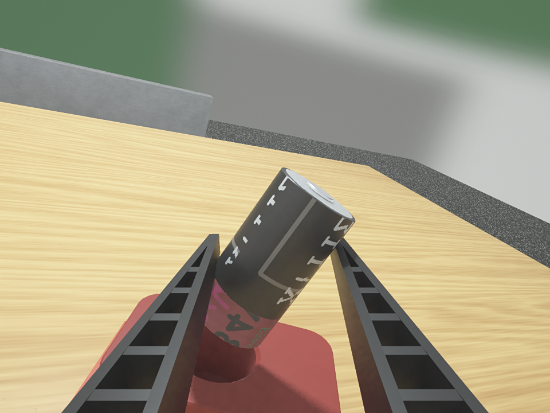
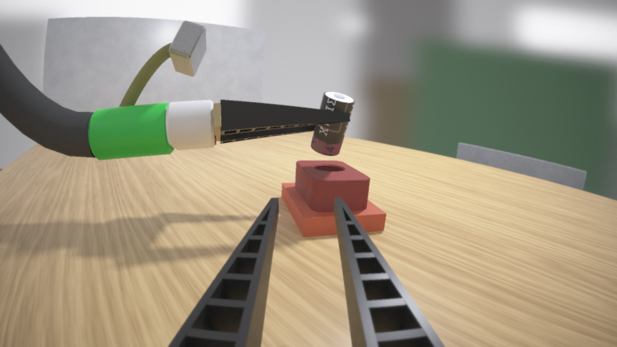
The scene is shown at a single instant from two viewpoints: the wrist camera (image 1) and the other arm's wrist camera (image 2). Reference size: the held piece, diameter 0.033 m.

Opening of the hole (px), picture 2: (328, 167)
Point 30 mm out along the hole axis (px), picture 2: (330, 141)
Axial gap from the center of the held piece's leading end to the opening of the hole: 21.5 mm
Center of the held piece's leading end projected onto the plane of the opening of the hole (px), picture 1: (216, 359)
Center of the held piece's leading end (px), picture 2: (325, 148)
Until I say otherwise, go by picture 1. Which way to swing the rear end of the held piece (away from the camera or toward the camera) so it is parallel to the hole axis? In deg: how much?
Toward, 5°
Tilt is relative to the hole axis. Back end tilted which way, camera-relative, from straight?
Away from the camera.
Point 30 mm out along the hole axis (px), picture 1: (233, 289)
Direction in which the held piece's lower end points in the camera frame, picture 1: [-0.57, 0.79, 0.22]
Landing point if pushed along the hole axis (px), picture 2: (323, 167)
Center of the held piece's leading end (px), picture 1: (228, 316)
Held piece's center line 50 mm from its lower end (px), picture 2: (336, 106)
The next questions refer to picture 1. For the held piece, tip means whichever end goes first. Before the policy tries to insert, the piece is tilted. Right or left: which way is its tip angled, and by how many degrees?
Left, 20 degrees
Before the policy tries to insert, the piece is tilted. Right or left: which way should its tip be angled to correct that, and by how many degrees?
Right, 20 degrees
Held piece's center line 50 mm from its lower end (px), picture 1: (301, 217)
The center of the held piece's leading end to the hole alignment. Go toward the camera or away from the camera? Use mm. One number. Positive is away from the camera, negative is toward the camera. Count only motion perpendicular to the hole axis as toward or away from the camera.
6.4
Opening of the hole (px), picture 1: (217, 348)
